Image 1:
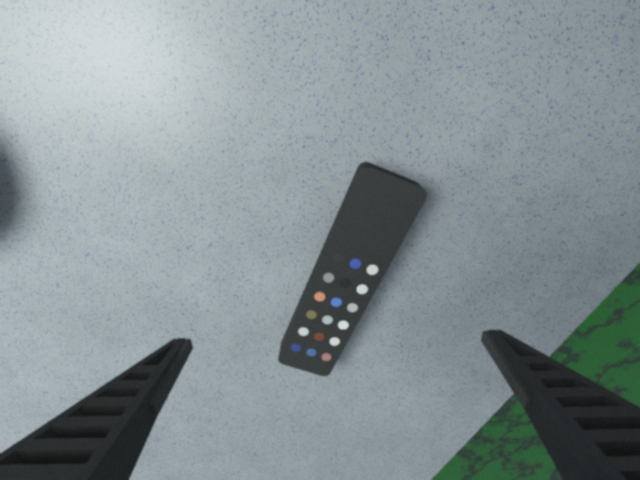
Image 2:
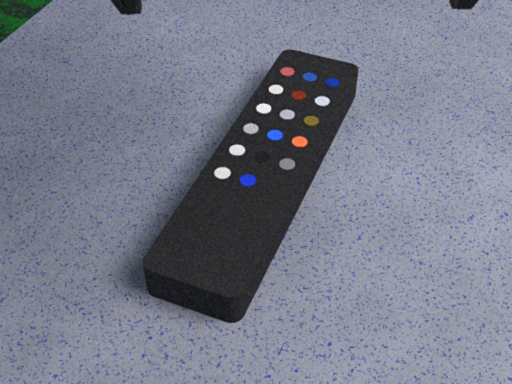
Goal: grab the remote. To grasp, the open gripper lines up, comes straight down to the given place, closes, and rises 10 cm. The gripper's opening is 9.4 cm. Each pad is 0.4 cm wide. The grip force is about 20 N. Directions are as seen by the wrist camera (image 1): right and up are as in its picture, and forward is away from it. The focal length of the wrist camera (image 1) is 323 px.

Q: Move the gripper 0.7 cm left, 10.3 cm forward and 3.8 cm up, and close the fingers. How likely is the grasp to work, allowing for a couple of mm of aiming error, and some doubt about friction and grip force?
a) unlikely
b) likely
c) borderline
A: a

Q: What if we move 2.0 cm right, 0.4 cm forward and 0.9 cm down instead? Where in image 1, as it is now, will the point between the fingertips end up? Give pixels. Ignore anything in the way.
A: (394, 361)

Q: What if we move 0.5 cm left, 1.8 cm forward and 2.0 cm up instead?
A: (320, 273)

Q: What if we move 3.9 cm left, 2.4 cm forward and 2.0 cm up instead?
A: (235, 271)

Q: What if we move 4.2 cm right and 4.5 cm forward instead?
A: (419, 309)

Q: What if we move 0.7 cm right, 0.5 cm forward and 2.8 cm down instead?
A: (353, 417)

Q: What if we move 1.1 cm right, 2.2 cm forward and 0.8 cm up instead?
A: (360, 301)

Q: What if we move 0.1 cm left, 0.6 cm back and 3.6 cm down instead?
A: (332, 459)

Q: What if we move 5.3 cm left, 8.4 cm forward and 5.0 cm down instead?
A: (237, 379)
